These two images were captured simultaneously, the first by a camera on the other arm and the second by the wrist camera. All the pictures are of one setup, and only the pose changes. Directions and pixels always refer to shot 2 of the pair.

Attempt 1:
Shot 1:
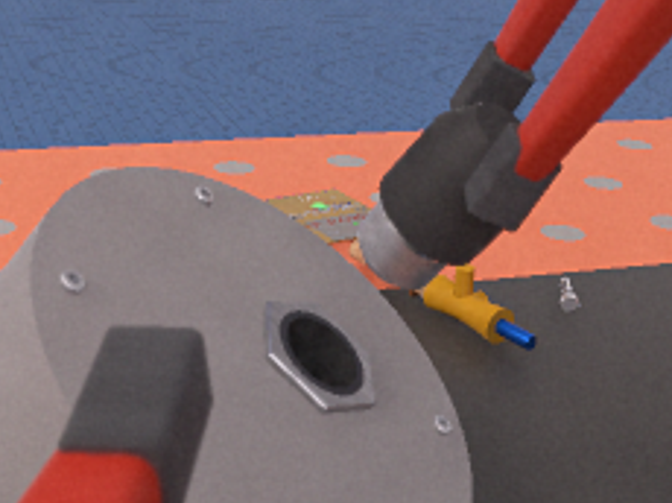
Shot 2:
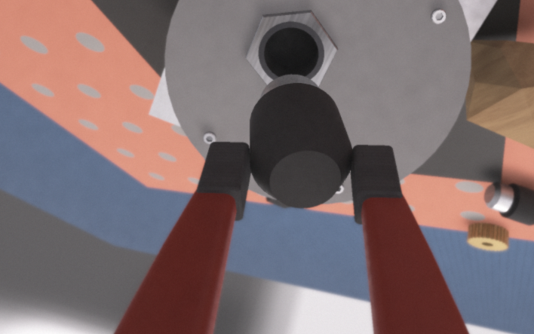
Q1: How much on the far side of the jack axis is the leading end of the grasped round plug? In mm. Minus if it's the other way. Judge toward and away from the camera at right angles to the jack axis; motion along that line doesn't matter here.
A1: 4.7
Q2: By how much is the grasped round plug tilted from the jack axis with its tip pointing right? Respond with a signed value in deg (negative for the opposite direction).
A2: -6
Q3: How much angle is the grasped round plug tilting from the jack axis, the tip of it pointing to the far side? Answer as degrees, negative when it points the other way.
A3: -3
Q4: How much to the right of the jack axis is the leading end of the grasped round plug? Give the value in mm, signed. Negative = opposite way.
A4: 0.8
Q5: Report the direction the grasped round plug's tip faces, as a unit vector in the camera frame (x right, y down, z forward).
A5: [-0.09, -0.49, 0.87]

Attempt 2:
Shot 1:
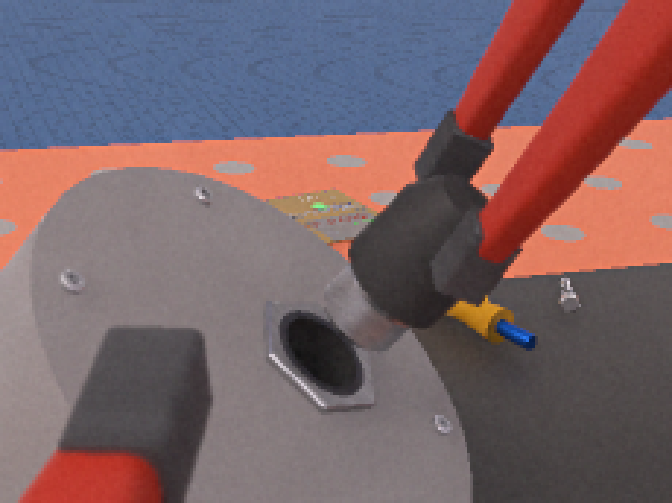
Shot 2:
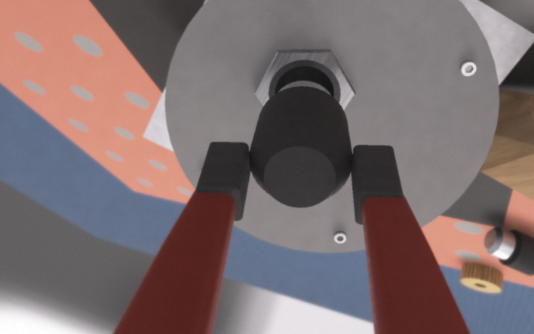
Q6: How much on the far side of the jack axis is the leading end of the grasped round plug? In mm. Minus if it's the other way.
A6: 0.0
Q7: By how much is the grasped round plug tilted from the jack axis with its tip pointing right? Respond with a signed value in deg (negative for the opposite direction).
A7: 0
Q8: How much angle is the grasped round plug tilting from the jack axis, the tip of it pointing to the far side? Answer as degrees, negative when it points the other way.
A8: 0
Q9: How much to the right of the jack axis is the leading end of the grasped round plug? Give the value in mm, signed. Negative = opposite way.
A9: 0.0
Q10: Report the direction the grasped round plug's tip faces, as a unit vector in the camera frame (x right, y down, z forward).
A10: [0.04, -0.42, 0.91]

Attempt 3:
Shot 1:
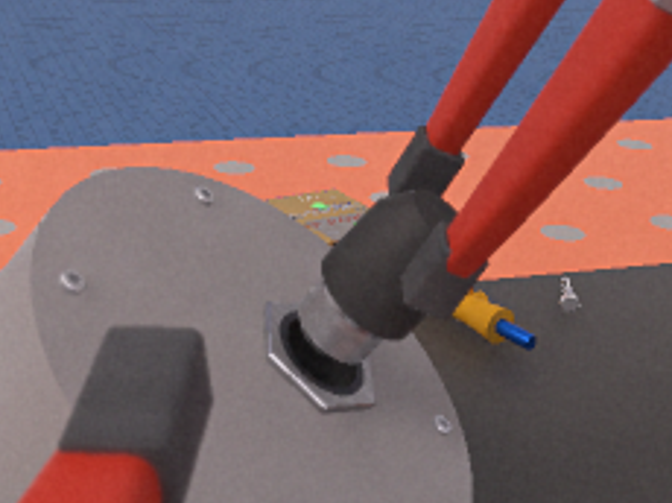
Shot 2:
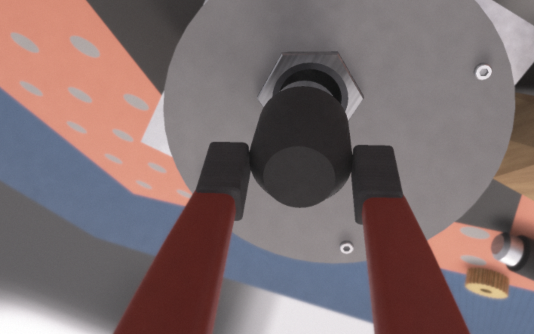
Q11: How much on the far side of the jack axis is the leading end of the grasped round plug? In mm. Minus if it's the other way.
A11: 1.4
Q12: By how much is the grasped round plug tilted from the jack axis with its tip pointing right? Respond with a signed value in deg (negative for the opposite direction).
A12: 1
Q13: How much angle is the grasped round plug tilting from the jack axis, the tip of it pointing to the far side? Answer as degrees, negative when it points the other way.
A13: 0
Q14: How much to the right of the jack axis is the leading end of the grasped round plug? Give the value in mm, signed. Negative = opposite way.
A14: -1.4
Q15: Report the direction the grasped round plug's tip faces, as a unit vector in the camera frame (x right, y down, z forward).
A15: [0.06, -0.42, 0.91]

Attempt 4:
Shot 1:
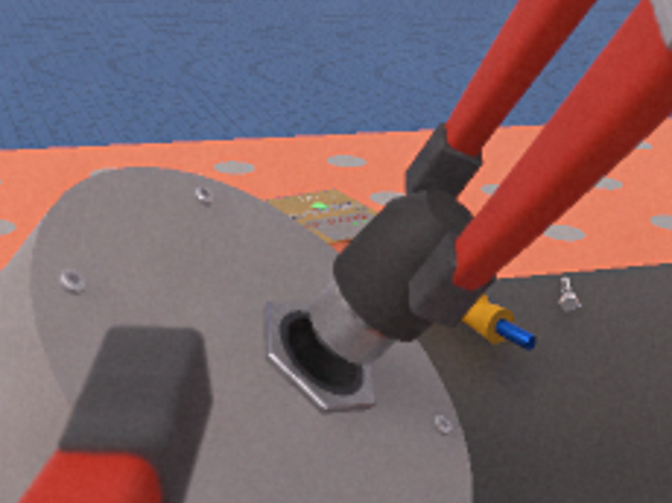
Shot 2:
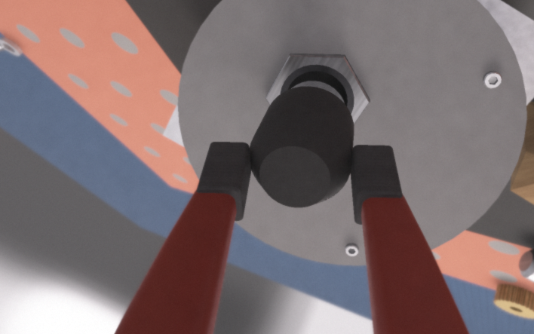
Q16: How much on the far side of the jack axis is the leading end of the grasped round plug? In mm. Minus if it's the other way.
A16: 0.1
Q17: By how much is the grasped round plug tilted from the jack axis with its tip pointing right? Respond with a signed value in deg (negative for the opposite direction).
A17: 0
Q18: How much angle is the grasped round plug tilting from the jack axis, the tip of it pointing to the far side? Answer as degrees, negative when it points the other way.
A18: 0
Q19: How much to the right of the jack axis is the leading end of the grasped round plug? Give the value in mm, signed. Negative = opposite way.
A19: 0.0
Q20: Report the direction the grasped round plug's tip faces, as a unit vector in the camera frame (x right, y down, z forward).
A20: [0.15, -0.41, 0.90]

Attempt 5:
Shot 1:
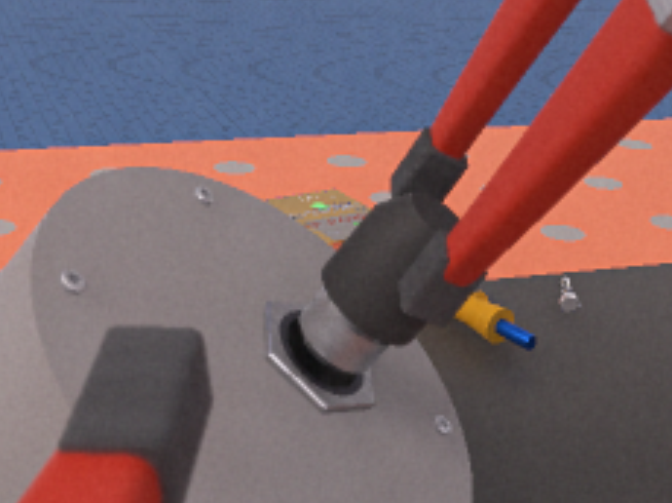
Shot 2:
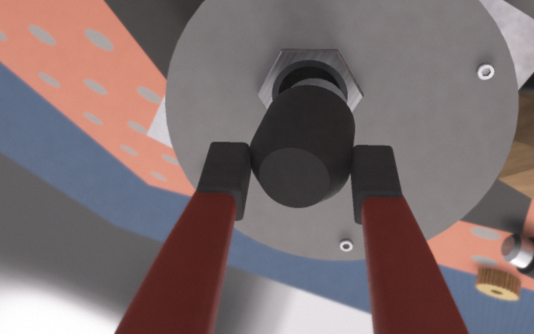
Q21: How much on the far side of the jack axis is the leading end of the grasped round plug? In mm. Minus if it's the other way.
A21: 0.8
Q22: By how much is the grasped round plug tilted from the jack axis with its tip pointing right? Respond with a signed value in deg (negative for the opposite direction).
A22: 5
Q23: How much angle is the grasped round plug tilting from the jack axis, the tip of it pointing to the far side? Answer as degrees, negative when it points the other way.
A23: -2
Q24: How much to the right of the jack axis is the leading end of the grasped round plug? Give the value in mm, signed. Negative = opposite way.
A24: 2.3
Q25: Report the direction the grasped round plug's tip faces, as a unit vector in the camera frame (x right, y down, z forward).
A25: [0.17, -0.44, 0.88]
